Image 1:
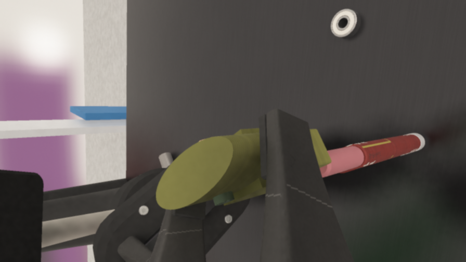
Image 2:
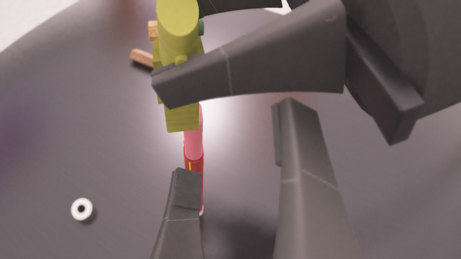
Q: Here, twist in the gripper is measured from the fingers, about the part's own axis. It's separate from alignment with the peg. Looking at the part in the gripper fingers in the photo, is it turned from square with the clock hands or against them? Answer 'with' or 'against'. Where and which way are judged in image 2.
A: against
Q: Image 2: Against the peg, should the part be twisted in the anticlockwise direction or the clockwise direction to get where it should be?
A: clockwise
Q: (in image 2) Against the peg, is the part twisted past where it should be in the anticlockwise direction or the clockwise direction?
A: anticlockwise
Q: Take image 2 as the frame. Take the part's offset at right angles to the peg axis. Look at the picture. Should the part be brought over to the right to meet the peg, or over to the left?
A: right
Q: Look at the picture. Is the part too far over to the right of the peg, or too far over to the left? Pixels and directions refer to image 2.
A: left
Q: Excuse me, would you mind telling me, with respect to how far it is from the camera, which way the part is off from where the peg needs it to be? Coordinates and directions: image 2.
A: Too near the camera
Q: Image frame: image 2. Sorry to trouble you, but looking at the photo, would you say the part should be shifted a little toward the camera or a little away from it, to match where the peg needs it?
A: away
